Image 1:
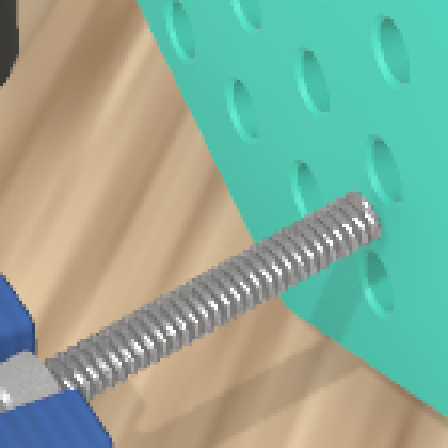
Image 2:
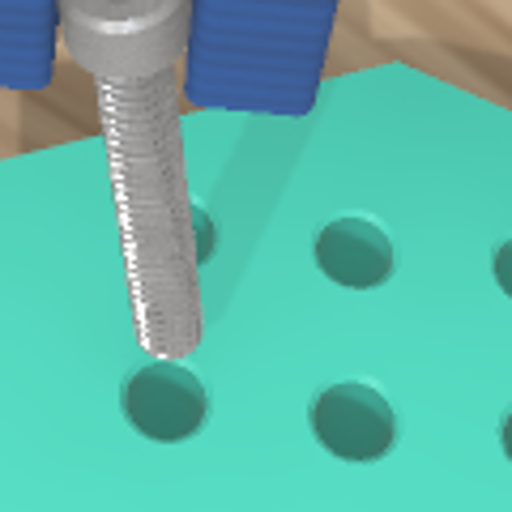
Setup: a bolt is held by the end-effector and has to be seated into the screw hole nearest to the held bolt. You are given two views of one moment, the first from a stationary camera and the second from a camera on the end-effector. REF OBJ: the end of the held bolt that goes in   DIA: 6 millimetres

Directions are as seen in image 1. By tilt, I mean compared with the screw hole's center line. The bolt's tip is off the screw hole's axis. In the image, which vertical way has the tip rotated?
Up
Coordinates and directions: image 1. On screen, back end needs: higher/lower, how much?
Higher, 10°
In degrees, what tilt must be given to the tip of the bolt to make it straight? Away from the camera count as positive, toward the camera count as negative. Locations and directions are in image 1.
-2°
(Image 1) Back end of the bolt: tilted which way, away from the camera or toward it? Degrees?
Toward the camera, 2°
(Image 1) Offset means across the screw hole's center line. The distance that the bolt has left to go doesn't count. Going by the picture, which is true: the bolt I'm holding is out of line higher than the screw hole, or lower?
lower
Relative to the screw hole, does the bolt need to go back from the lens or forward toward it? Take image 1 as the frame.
Forward toward the lens, 3.5 mm.
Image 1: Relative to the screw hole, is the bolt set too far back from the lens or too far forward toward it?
Too far back from the lens, 3.5 mm.
